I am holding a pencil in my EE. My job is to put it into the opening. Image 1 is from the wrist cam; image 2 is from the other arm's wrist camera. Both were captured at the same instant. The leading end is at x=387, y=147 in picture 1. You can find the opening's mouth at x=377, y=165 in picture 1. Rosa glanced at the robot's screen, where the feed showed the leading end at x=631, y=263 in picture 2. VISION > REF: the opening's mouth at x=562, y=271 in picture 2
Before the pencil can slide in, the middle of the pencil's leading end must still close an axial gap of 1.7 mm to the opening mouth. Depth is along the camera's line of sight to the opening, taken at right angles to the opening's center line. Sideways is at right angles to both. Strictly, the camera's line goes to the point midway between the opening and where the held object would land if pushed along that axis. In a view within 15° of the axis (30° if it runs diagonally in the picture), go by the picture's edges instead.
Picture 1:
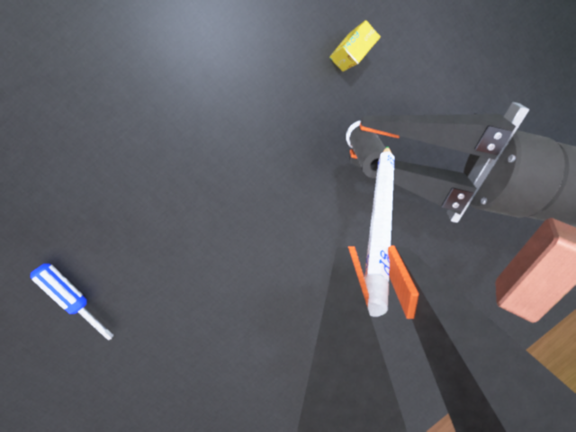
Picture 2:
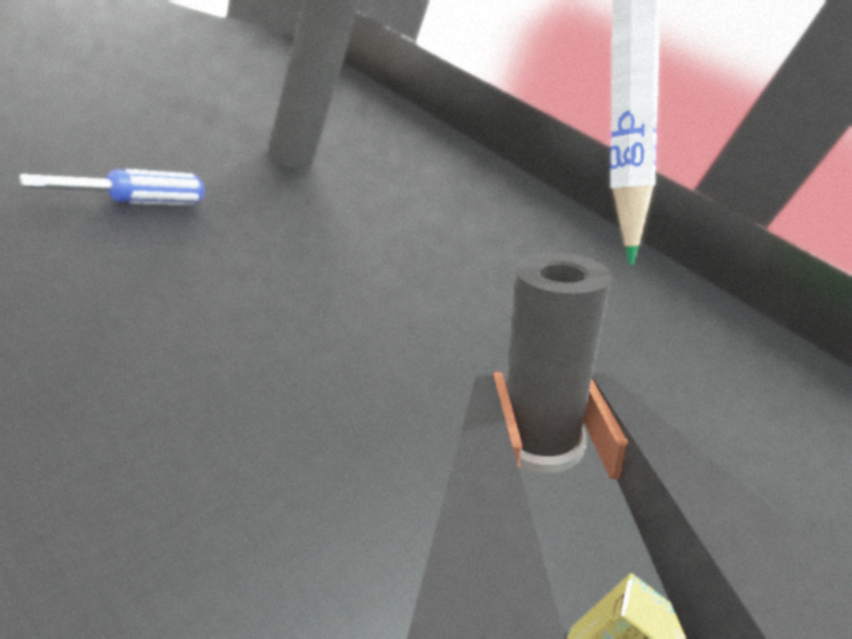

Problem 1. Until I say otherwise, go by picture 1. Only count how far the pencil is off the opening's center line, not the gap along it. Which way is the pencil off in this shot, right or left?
It's off to the right.

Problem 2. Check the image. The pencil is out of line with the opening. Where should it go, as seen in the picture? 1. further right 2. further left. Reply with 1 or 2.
2

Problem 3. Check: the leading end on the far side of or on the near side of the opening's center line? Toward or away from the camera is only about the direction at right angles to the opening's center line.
near side

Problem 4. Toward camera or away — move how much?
8.5 mm away from the camera.

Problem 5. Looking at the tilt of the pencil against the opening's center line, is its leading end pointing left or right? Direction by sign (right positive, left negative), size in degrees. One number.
15

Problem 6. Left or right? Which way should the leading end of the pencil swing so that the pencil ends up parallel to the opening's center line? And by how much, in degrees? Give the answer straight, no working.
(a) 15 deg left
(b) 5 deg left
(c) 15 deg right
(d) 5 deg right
a

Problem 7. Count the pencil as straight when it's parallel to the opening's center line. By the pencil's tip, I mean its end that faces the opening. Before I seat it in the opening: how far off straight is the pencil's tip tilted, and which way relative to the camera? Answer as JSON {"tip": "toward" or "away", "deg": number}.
{"tip": "away", "deg": 11}

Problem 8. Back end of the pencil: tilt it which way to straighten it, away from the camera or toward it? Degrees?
Away from the camera, 11°

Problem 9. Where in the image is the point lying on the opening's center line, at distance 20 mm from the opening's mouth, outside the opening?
x=386, y=181

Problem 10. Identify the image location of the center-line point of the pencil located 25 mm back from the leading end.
x=385, y=166

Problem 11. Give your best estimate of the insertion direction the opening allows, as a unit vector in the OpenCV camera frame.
[-0.06, -0.60, 0.80]

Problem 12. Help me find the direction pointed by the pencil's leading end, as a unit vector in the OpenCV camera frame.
[0.25, -0.58, 0.78]

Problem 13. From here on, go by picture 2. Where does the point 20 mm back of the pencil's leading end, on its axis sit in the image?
x=633, y=158

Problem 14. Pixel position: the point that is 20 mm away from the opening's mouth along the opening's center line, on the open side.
x=576, y=170

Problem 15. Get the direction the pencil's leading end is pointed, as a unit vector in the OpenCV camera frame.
[0.07, 0.97, 0.23]

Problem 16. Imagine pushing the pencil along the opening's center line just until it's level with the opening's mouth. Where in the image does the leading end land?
x=629, y=271

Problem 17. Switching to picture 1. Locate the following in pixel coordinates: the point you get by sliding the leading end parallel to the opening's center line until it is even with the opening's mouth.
x=386, y=145

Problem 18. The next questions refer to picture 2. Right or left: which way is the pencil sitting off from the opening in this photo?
right

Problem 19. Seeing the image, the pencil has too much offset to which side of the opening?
The right
